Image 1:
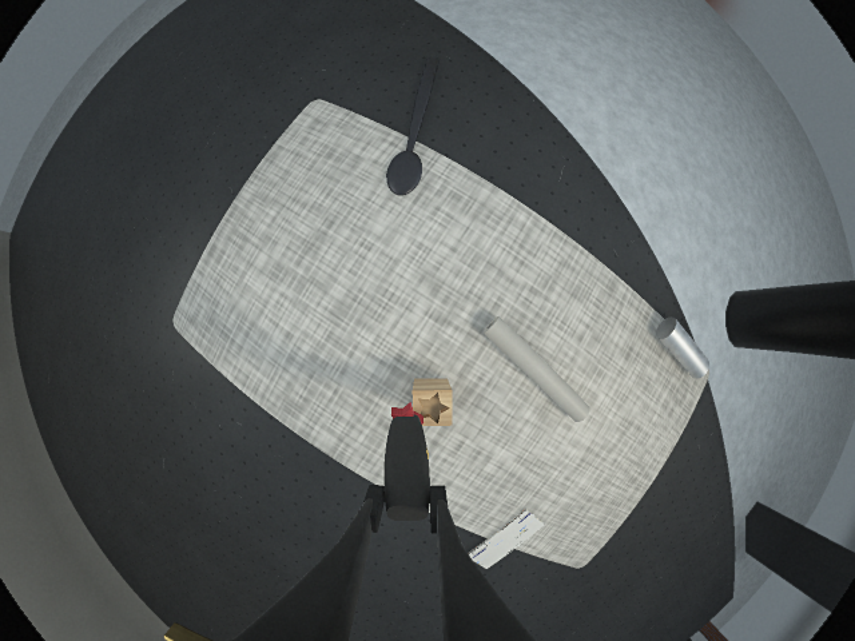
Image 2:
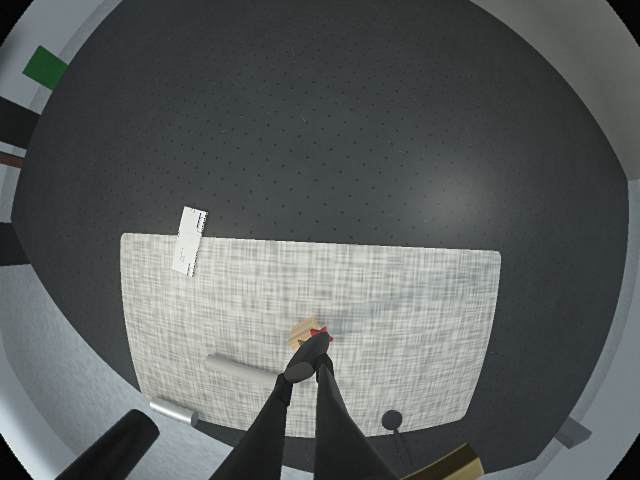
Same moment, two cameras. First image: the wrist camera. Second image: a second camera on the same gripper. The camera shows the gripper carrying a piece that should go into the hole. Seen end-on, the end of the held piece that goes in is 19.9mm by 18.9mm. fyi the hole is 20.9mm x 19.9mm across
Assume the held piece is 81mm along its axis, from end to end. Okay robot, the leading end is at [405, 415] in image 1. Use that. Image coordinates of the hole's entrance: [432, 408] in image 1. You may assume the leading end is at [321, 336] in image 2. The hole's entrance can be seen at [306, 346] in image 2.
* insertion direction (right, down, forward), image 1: [-0.01, 0.00, 1.00]
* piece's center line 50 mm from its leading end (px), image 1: [406, 465]
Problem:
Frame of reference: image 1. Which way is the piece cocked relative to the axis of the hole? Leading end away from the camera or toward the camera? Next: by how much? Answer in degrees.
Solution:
toward, 12°
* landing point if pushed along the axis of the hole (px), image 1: [406, 414]
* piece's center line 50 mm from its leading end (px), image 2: [310, 354]
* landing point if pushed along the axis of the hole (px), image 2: [321, 335]
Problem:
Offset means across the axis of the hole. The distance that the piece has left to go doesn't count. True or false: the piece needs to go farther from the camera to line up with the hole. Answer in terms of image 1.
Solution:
False
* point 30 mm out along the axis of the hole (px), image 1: [433, 423]
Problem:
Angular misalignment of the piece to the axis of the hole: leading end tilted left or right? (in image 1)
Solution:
left
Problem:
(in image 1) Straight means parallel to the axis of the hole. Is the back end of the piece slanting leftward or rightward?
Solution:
It slants rightward.
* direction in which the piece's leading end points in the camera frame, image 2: [0.15, 0.16, 0.98]
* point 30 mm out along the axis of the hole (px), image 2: [305, 363]
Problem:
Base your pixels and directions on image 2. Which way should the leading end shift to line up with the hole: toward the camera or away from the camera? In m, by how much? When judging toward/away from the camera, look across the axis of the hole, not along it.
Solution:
away, 0.012 m
